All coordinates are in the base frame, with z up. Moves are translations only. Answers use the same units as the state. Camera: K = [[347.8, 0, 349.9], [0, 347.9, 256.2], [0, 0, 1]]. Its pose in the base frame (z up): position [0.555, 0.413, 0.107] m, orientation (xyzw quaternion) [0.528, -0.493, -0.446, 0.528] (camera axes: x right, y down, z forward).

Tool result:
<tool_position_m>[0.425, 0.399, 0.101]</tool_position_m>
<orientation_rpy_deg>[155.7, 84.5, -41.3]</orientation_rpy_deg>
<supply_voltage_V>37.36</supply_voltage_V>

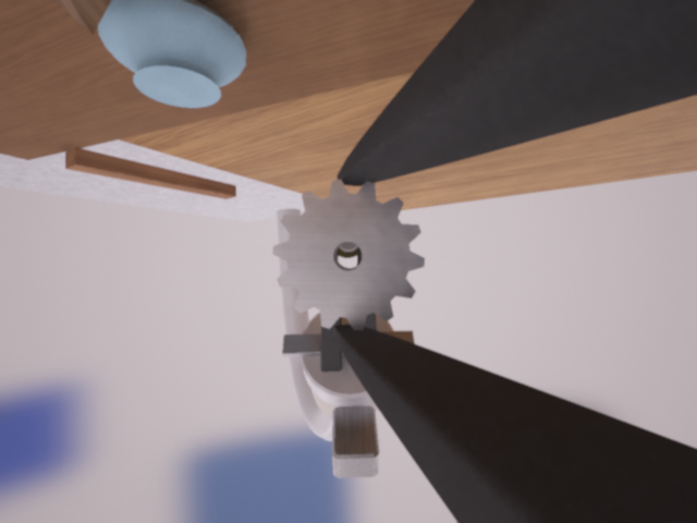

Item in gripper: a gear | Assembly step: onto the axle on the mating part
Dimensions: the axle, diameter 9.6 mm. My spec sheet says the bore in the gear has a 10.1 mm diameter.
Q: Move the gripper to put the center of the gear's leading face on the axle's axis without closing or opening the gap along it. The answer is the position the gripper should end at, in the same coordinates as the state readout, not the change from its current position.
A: [0.425, 0.399, 0.095]
